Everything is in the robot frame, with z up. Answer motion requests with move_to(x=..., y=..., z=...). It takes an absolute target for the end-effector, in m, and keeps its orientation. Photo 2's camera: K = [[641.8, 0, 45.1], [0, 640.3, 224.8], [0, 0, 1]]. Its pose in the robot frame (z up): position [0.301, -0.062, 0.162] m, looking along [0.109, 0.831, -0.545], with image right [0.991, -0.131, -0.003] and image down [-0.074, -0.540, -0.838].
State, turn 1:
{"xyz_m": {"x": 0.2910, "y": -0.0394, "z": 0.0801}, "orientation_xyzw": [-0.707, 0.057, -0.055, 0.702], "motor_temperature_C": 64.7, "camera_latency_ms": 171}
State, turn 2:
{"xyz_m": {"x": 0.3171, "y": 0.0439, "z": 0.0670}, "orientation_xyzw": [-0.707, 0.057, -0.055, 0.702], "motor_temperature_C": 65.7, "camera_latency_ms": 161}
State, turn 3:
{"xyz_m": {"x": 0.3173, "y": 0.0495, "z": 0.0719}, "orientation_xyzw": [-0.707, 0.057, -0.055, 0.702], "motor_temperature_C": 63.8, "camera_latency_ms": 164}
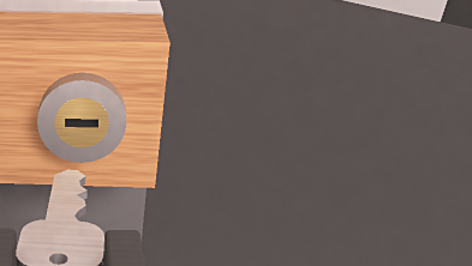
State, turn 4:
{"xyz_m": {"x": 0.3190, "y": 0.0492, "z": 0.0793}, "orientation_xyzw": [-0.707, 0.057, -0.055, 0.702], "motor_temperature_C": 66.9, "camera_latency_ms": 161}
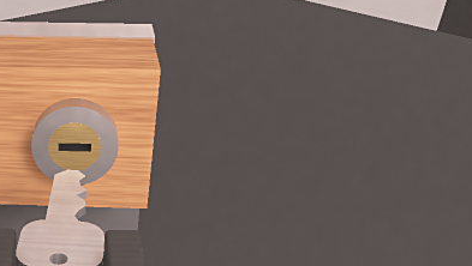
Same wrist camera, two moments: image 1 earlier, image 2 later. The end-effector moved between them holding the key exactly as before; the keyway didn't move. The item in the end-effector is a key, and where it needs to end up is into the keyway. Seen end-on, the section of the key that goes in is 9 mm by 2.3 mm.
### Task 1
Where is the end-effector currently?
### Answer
{"x": 0.3190, "y": 0.0492, "z": 0.0793}
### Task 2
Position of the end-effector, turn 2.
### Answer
{"x": 0.3171, "y": 0.0439, "z": 0.0670}
